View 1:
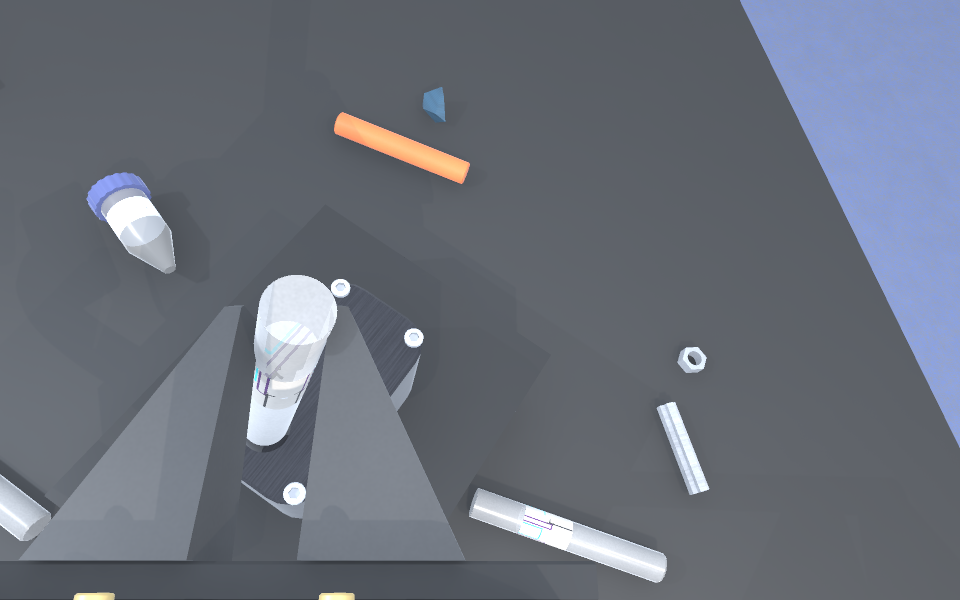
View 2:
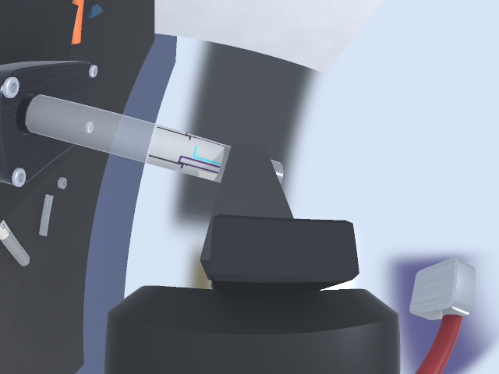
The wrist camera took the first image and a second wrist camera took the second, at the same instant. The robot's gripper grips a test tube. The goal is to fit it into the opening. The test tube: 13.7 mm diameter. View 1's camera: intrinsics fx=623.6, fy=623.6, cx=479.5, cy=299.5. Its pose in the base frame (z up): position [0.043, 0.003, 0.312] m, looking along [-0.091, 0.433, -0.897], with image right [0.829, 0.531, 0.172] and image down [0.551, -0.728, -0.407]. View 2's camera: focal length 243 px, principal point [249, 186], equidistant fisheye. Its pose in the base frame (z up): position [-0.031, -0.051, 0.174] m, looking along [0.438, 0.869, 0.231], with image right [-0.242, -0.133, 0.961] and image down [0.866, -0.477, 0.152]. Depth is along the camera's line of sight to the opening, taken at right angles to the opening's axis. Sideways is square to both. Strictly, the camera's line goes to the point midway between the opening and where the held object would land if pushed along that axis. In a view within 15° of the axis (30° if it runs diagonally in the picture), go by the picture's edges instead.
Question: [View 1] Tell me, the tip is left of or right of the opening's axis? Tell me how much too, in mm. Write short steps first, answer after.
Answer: Tip at [265, 424], opening at [266, 428]
Gap along the axis ≈ 2.3 mm
Pushed straight in, it lands at [266, 425]
Its miss has a component of 1.9 px right
Scale that way ≈ 3.44 px/mm
Offset = 1.9 / 3.44 = 0.6 mm
Answer: 0.6 mm right
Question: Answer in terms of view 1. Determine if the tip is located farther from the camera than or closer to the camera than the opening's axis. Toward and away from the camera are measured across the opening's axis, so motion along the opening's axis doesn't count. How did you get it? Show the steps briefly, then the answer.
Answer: View 1: tip at [265, 424], opening at [266, 428]
View 2: tip at [34, 112], opening at [28, 114]
Let g be the gap along the axis, d the offset away from view 1's camera, and s the offset to the right in view 1
s ≈ 0.6 mm
In view 1 it looks 1.3 mm out along the axis: 0.26 g + 0.97 d = 1.3
In view 2 it looks 2.2 mm out along the axis: 0.76 g + 0.05 d + 0.65 s = 2.2
Solving: g = 2.3 mm, d = 0.7 mm
Answer: Farther
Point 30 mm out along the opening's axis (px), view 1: [251, 404]
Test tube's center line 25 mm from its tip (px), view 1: [271, 404]
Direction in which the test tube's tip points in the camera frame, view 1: [-0.36, 0.39, 0.85]
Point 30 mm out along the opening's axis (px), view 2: [96, 121]
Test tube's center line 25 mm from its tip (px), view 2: [92, 127]
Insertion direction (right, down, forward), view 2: [-0.96, -0.15, -0.23]
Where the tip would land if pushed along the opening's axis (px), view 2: [30, 112]
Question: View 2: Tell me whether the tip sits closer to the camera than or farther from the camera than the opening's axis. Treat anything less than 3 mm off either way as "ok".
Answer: ok
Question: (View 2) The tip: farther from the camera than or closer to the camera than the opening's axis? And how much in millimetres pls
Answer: 0.6 mm farther
